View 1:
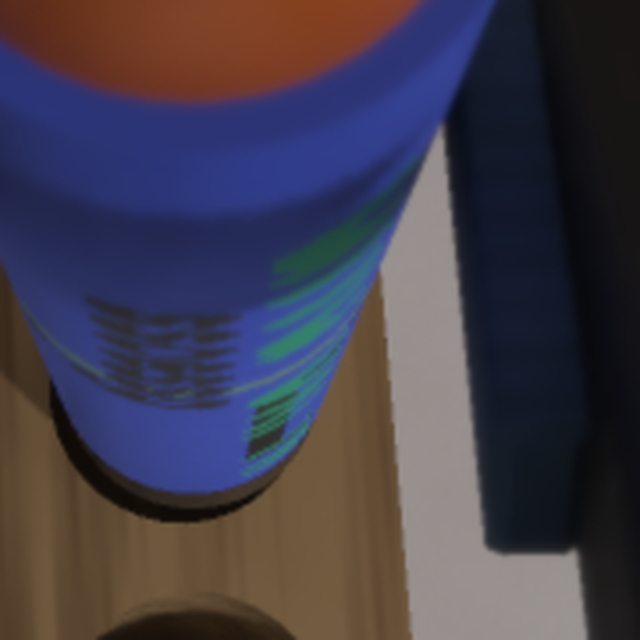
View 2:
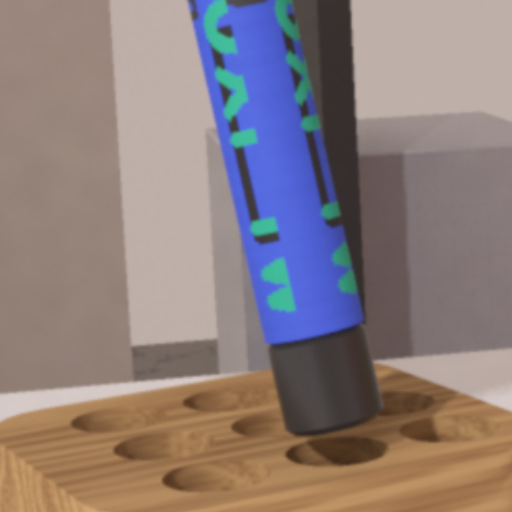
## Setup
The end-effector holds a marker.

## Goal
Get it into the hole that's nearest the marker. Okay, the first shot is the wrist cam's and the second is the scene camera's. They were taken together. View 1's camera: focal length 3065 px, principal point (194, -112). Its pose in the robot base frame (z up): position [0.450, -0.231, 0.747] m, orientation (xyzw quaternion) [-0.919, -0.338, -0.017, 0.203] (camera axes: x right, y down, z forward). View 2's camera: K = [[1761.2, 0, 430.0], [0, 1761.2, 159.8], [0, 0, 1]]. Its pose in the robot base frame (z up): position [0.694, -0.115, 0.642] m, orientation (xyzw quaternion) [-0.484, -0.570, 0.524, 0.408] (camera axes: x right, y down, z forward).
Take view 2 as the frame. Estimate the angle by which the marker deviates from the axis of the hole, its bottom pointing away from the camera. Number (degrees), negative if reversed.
-6
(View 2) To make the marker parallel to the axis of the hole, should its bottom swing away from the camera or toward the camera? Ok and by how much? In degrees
away, 6 degrees
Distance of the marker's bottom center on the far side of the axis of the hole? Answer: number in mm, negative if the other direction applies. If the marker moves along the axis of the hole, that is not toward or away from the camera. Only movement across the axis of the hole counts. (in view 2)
-0.2
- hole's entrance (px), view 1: (178, 392)
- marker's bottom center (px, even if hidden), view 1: (192, 379)
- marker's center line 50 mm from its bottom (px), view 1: (191, 259)
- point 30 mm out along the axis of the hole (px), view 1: (275, 267)
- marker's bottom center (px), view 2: (335, 424)
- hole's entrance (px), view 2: (337, 451)
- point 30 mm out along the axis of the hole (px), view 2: (327, 251)
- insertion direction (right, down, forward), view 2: [0.04, 0.99, 0.12]
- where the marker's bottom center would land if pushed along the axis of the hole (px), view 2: (337, 451)
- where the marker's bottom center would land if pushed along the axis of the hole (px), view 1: (180, 394)
